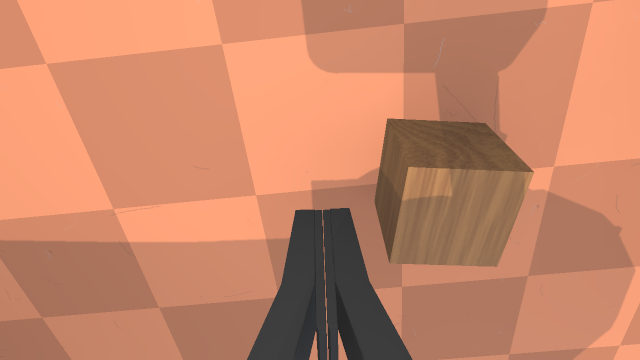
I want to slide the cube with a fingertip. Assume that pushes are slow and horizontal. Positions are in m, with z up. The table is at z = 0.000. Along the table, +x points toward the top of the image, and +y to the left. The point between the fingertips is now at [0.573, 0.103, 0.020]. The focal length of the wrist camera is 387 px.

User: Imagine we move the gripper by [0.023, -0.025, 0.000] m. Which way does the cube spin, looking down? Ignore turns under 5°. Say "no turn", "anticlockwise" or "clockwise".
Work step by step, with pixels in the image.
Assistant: The push goes from [323, 228] to [425, 155].
In the image, it goes mostly right.
The center of mass is at [439, 189]. Projected to the push's height, it's at [445, 200].
The push's line passes above the center of mass.
Pushing right, above the center of mass, turns it clockwise.
Answer: clockwise
